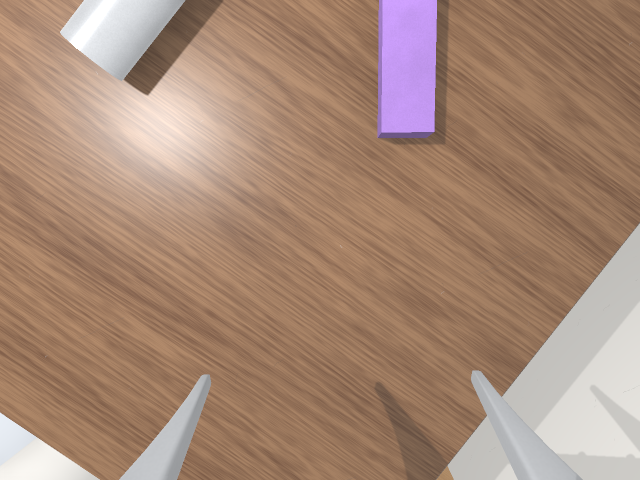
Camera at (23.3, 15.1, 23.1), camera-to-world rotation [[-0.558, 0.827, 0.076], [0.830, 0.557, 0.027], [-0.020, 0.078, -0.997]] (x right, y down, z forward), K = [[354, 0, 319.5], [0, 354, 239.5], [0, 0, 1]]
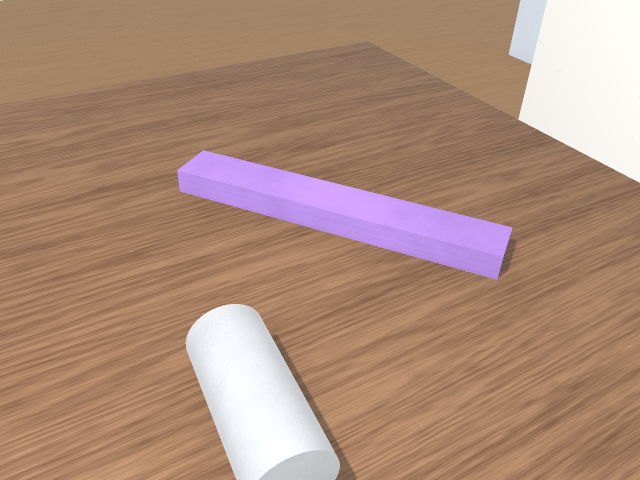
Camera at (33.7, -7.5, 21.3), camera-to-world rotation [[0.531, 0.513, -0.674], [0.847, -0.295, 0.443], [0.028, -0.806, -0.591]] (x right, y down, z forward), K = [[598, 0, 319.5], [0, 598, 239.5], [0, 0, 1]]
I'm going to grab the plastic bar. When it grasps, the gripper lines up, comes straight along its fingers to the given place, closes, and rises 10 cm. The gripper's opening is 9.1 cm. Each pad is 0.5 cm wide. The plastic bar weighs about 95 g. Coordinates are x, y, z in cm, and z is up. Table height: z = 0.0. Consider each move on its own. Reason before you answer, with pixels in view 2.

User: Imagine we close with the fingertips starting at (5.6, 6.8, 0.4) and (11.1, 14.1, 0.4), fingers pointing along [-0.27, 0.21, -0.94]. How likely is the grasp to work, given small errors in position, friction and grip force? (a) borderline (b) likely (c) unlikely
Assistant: Open fingertips: (265, 211) and (410, 222)
Their height above the table: 0.4 cm
Way in: a finger hits the plastic bar at (413, 211).
Answer: c

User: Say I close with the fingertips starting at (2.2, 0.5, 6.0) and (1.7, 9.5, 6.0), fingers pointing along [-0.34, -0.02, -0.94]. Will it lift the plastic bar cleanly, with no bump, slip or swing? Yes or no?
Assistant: Open fingertips: (134, 130) and (272, 96)
Their height above the table: 6.0 cm
Way in: clear.
Between the pads: nothing. They close 4.6 cm short of it.
Answer: No

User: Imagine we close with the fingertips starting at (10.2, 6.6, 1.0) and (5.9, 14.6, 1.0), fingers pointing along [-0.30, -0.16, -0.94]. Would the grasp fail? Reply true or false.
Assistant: Open fingertips: (299, 242) and (369, 174)
Their height above the table: 1.0 cm
Way in: clear.
The fingers overlap it by 0.7 cm from their tips.
Width at the pads: 3.1 cm
Once gripped, the pads press on it about 5° from head-on.
Weight: about 95 g
Center of mass: (334, 208)
The pads can hold that.
Answer: false

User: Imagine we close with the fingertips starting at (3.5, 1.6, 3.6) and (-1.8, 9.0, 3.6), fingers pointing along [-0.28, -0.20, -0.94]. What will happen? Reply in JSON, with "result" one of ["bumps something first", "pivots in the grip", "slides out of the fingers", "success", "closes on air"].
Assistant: Open fingertips: (168, 173) and (243, 113)
Their height above the table: 3.6 cm
Way in: clear.
Between the pads: nothing. They close 2.0 cm short of it.
Answer: {"result": "closes on air"}

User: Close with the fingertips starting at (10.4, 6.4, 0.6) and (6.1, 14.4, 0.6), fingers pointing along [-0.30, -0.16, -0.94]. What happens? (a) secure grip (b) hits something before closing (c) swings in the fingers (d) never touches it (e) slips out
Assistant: Open fingertips: (297, 250) and (368, 181)
Their height above the table: 0.6 cm
Way in: clear.
The fingers overlap it by 1.1 cm from their tips.
Width at the pads: 3.1 cm
Once gripped, the pads press on it about 5° from head-on.
Weight: about 95 g
Center of mass: (334, 208)
The pads can hold that.
Answer: a
